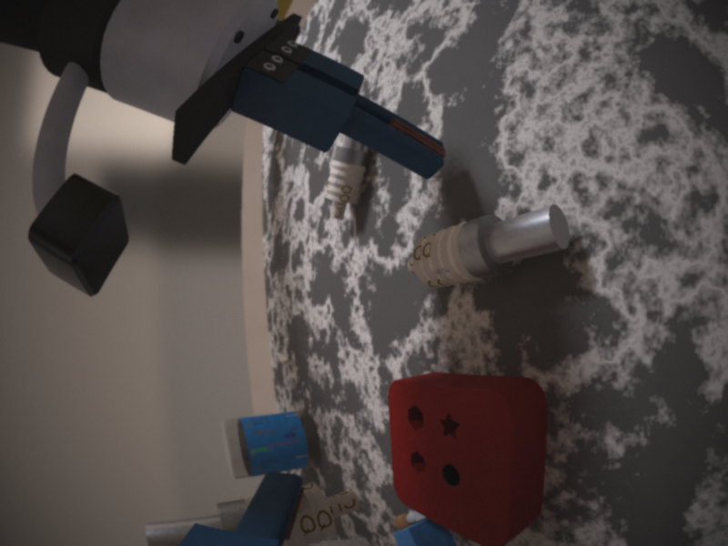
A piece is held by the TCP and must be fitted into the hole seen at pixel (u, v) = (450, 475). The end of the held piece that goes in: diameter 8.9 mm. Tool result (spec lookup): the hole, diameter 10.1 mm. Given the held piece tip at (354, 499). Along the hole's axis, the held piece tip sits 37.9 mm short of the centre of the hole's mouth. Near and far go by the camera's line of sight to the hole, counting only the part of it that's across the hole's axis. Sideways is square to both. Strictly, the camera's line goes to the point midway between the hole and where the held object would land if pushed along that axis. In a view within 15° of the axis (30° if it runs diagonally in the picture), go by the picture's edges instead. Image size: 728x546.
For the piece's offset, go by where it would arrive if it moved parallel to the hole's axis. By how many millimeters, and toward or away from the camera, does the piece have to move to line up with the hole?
13.7 mm toward the camera.

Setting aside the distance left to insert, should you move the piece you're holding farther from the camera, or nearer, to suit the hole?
Nearer

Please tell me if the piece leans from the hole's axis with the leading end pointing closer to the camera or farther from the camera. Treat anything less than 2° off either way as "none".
closer

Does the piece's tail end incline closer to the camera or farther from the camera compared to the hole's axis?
farther

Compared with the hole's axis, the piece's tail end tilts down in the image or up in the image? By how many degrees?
down, 2.1°

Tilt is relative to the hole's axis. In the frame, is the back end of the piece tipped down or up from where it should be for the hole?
down

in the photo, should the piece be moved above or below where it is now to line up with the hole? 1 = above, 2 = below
2

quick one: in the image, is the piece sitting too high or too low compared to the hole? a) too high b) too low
a

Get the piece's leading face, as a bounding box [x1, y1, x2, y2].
[349, 490, 359, 509]

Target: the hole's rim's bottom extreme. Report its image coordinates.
(455, 485)

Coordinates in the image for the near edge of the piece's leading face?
(358, 498)

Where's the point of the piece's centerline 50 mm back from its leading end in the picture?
(229, 532)

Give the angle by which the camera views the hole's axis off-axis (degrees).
51.9°

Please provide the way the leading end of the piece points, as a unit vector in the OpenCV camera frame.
[0.87, -0.04, 0.49]

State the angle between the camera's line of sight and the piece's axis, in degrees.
70.2°

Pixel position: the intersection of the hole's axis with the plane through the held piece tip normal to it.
(372, 507)

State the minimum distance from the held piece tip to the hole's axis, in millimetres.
14.6 mm
